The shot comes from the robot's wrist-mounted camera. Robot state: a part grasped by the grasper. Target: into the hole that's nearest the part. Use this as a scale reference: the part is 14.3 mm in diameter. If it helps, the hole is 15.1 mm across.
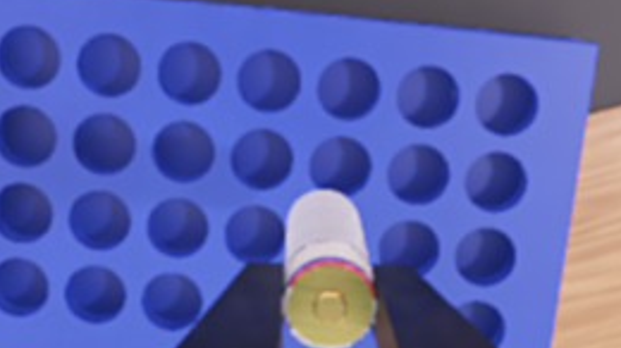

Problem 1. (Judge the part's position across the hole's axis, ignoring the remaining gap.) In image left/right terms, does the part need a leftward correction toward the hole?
No
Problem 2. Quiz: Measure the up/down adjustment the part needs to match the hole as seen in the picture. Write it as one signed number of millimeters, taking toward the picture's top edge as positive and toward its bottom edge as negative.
+4.1 mm
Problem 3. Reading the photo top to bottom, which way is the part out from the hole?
Toward the bottom
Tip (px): [323, 224]
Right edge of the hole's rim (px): [372, 167]
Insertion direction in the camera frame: [-0.01, -0.20, 0.98]
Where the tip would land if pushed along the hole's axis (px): [320, 184]
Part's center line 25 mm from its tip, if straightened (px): [326, 259]
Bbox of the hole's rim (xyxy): [308, 136, 372, 198]
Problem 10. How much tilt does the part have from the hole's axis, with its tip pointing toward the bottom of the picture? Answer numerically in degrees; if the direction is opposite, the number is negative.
0.0
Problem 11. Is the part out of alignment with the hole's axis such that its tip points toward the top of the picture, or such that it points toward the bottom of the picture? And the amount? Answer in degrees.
0.0°
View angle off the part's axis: 14.3°
